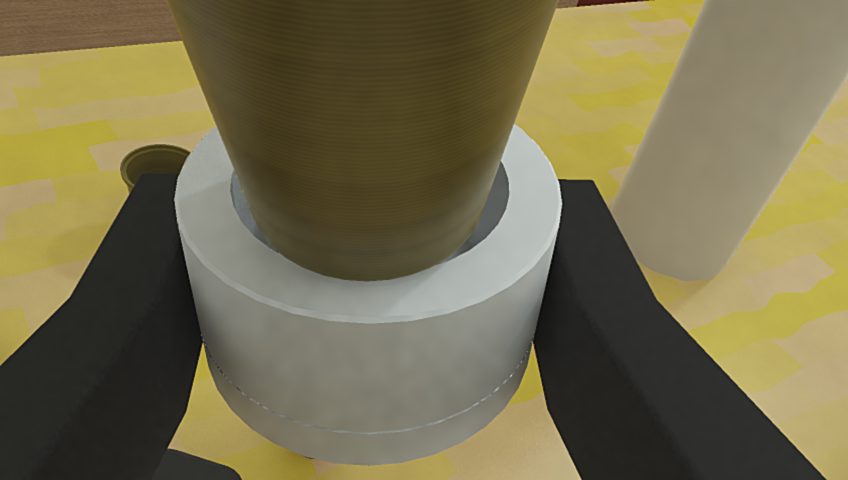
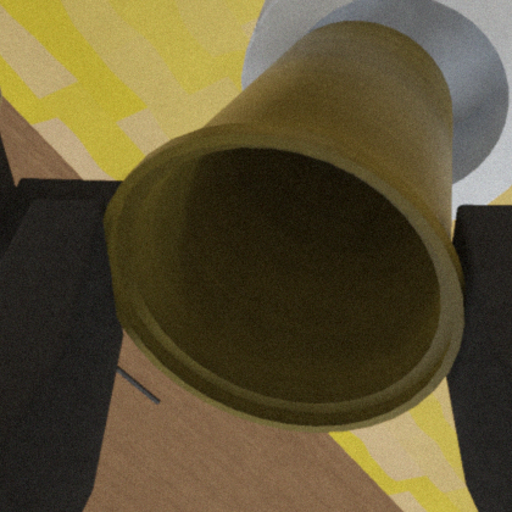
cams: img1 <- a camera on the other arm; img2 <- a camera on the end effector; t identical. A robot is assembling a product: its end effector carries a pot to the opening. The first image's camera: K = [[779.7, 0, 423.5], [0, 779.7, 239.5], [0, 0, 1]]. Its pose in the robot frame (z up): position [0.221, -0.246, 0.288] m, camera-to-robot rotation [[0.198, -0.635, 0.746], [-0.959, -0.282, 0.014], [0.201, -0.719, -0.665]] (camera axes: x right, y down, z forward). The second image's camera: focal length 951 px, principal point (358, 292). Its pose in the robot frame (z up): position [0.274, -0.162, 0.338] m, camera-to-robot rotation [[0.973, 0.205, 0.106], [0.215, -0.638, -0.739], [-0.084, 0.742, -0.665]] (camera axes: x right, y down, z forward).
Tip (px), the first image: (367, 187)
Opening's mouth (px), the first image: (371, 177)
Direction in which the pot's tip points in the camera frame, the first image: [-0.05, 0.64, 0.77]
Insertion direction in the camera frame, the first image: [-0.05, 0.74, 0.67]
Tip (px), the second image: (362, 107)
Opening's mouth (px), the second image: (395, 103)
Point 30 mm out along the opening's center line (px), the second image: (383, 237)
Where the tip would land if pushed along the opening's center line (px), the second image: (363, 100)
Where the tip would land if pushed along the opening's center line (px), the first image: (367, 202)
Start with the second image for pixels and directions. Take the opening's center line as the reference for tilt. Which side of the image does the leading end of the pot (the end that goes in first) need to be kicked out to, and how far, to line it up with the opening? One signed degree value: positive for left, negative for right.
8°
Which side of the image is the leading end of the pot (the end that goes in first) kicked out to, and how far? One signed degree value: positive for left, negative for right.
-8°
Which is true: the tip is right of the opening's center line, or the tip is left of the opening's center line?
Left
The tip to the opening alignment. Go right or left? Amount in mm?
Right, 4 mm
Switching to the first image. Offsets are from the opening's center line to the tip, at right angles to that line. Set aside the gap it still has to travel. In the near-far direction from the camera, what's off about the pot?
It's too near the camera.
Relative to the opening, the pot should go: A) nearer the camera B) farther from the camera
B
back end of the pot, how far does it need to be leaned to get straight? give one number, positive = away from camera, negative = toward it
+8°
